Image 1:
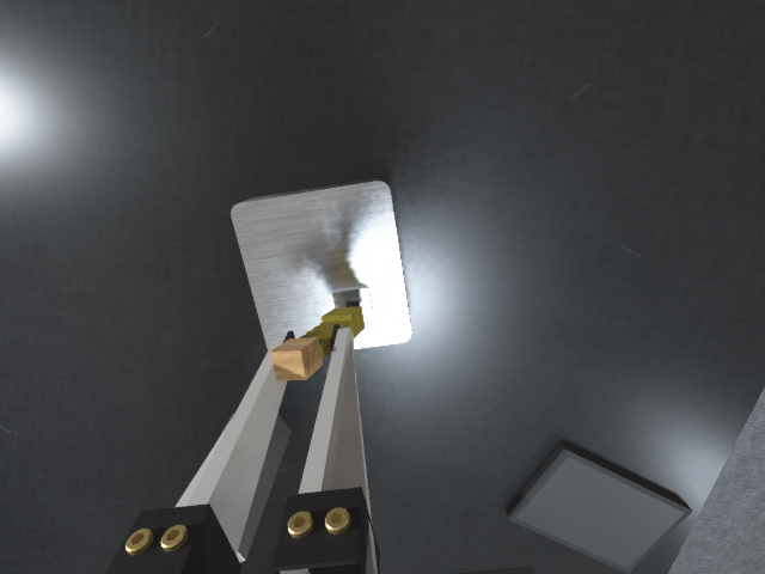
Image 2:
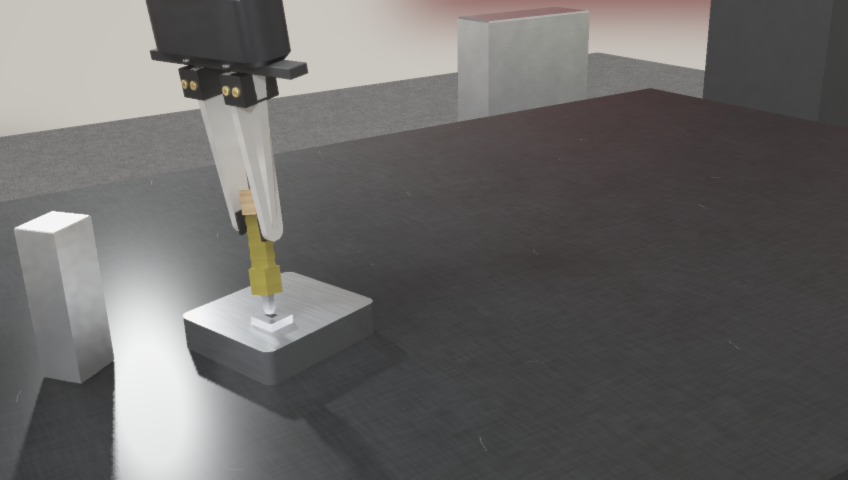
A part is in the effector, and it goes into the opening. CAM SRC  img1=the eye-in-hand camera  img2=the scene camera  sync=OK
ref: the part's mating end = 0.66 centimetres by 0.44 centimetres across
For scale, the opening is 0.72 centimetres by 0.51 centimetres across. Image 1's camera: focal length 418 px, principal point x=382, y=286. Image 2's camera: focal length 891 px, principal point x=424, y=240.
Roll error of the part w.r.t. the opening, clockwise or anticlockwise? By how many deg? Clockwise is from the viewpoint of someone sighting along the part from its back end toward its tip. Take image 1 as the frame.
0°
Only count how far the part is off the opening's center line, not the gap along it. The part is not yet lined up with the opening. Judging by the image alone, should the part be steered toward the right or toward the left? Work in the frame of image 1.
Toward the left
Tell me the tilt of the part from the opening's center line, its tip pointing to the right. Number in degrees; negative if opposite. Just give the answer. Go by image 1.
16
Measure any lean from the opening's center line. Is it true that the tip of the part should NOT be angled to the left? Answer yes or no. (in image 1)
no
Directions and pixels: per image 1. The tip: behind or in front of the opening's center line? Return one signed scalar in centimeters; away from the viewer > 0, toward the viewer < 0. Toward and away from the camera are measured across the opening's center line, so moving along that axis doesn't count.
0.16
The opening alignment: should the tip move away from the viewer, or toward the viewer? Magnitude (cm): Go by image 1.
toward, 0.16 cm
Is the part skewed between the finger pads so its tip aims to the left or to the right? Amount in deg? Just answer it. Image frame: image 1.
right, 14°
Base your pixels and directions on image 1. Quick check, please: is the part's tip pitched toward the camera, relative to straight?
No
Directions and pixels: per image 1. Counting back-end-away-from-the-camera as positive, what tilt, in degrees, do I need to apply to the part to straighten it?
3 degrees
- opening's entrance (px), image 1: x=352, y=305
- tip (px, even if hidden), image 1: x=358, y=311
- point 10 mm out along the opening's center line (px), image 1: x=350, y=312
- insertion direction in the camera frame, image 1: [0.03, -0.32, 0.95]
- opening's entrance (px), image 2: x=271, y=315
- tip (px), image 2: x=270, y=313
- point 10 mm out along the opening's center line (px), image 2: x=269, y=300
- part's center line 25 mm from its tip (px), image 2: x=264, y=272
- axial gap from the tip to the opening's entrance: 0.27 cm
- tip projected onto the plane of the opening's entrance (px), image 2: x=270, y=317
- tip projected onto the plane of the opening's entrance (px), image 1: x=358, y=309
